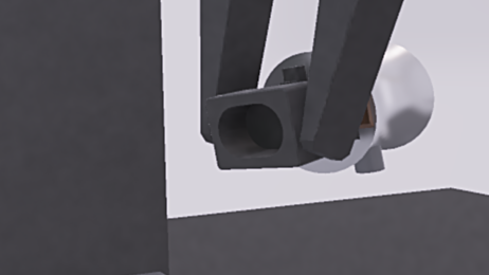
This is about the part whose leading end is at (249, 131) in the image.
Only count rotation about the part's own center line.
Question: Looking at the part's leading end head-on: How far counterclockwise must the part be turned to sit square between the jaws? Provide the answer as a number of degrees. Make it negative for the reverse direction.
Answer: -7

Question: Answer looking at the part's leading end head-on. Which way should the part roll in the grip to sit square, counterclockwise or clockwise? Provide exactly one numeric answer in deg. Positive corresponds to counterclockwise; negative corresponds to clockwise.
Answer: -7

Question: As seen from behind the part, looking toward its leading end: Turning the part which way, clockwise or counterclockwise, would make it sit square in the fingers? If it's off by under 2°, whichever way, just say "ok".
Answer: Counterclockwise

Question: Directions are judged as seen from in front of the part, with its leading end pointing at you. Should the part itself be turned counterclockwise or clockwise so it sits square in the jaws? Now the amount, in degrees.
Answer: Clockwise, 7°
